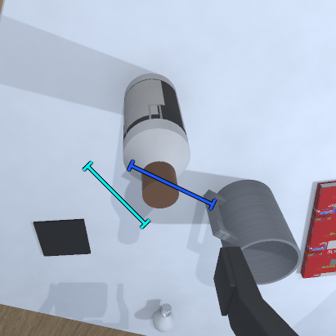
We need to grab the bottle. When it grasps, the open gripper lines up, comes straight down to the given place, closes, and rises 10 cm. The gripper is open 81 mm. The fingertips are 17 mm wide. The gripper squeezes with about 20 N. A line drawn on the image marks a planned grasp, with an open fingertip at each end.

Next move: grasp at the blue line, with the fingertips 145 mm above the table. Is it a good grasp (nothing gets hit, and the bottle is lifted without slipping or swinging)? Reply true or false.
true
